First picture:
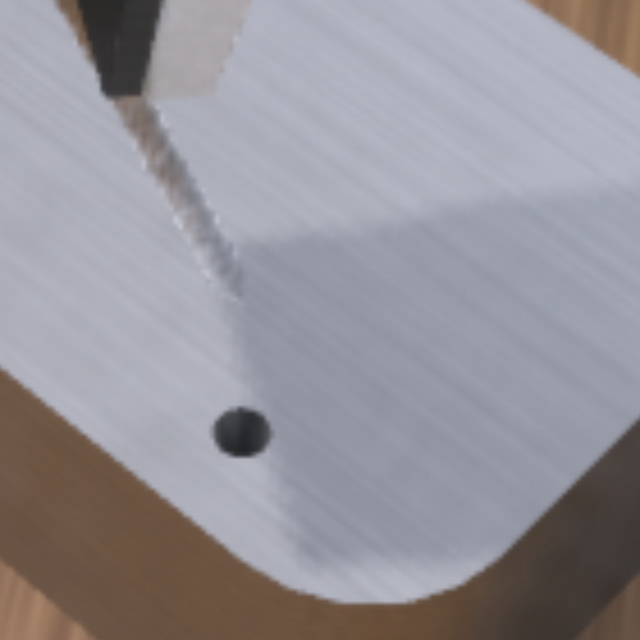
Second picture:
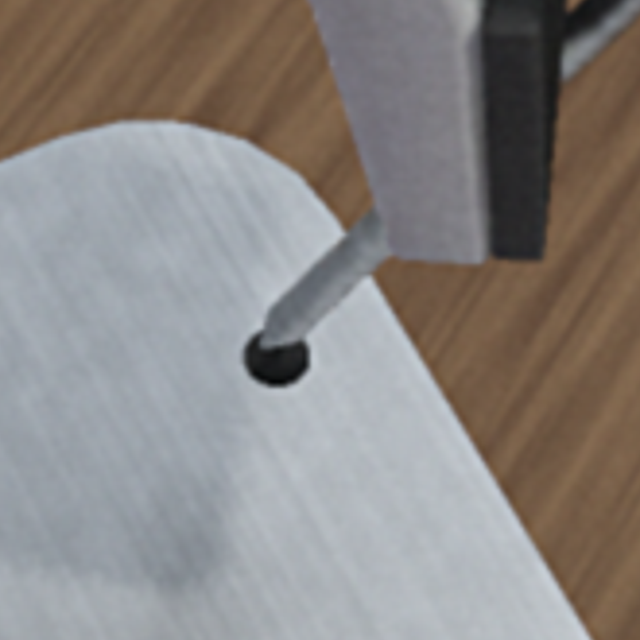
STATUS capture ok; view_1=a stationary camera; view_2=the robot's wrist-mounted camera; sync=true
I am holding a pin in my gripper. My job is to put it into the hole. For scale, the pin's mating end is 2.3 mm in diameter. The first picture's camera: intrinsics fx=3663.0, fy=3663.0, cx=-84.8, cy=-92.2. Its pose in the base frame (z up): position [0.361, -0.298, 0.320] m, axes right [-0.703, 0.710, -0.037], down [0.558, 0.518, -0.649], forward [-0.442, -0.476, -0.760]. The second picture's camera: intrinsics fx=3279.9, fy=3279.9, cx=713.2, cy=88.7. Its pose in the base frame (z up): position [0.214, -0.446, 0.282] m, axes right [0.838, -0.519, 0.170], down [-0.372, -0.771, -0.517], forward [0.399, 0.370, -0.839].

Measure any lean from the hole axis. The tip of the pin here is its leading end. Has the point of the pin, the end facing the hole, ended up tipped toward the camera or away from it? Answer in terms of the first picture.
Away from it
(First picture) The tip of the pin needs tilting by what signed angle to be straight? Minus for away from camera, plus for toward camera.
+3°
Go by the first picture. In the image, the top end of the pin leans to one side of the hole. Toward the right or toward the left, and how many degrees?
Toward the left, 18°
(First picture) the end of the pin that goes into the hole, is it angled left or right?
right
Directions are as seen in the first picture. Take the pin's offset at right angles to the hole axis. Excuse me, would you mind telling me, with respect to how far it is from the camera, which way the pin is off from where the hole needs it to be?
Too far from the camera
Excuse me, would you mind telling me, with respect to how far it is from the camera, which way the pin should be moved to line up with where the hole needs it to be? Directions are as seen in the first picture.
Nearer the camera
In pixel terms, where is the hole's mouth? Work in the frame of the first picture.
(241, 432)
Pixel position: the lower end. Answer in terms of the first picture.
(243, 305)
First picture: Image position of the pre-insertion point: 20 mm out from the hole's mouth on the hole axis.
(252, 253)
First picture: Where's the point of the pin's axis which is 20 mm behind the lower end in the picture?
(146, 128)
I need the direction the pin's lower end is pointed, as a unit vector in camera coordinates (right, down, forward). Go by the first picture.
[0.35, 0.60, 0.72]
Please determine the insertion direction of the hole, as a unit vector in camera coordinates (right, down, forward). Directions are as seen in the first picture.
[0.04, 0.65, 0.76]
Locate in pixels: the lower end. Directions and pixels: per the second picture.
(263, 344)
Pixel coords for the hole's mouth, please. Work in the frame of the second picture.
(276, 357)
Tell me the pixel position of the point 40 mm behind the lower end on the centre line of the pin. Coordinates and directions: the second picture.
(599, 20)
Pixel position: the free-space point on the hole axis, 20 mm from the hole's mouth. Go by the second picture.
(300, 178)
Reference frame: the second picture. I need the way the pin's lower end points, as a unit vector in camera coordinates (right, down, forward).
[-0.47, 0.41, 0.78]
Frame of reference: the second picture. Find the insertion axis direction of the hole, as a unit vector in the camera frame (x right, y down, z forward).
[-0.17, 0.52, 0.84]
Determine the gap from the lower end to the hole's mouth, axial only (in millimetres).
9 mm
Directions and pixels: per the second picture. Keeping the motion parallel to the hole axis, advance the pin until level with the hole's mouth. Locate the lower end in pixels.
(254, 417)
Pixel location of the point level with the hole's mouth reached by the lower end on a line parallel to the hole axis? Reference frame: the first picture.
(239, 381)
